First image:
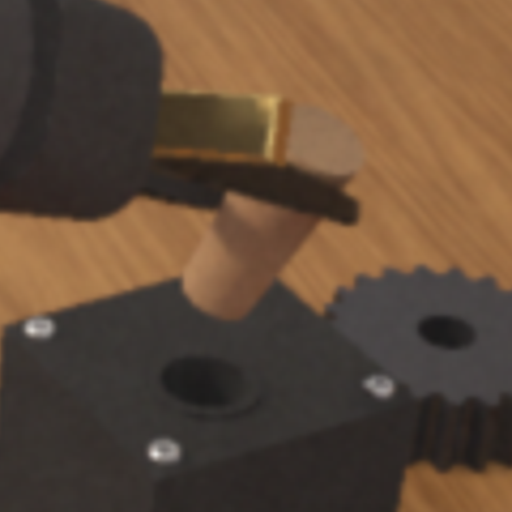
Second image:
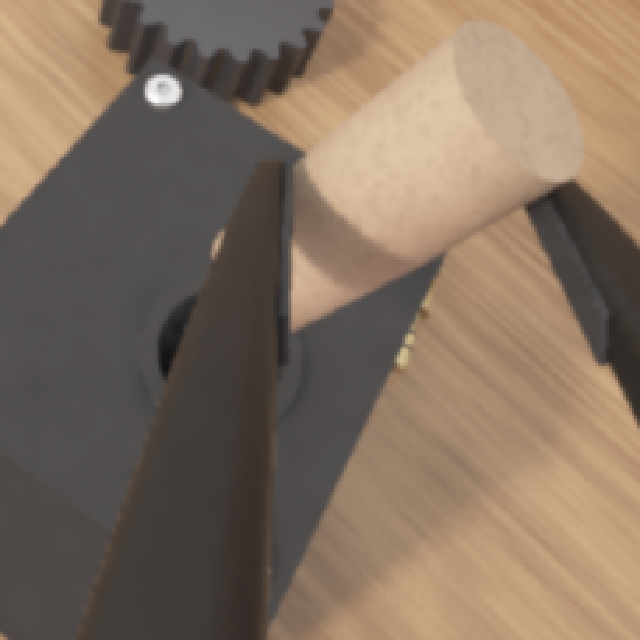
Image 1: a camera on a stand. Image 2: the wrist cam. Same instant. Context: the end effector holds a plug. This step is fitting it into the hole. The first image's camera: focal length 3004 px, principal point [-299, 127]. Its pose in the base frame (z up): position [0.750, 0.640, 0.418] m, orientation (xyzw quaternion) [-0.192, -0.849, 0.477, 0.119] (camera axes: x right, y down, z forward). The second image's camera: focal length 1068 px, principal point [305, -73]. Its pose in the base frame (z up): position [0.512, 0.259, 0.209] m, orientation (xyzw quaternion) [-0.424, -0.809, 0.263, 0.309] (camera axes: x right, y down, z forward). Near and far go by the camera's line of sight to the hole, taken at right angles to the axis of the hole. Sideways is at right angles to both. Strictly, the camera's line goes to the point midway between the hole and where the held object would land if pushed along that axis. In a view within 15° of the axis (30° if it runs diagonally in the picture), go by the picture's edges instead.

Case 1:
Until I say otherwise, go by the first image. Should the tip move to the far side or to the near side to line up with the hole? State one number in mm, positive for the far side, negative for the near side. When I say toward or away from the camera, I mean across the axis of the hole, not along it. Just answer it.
0.0
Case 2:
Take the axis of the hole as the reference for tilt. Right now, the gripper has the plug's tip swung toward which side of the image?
Left
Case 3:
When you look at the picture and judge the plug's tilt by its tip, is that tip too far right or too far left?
The tip is too far left.
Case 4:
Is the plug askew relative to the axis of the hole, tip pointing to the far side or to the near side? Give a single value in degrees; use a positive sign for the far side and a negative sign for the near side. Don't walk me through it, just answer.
8
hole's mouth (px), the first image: [204, 381]
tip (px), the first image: [216, 291]
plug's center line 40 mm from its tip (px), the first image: [312, 150]
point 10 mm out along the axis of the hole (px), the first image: [210, 339]
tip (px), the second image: [261, 277]
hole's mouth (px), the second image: [222, 352]
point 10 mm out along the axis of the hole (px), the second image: [239, 319]
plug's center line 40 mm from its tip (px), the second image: [497, 112]
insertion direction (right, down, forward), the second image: [-0.28, 0.69, 0.67]
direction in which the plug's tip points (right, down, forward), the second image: [-0.61, 0.59, 0.53]
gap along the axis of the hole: 21.3 mm
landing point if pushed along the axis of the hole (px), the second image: [221, 352]
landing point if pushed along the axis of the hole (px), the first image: [204, 381]
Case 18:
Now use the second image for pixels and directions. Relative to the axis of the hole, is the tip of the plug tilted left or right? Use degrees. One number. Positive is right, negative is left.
-19
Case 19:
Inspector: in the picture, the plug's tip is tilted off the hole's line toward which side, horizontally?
Left
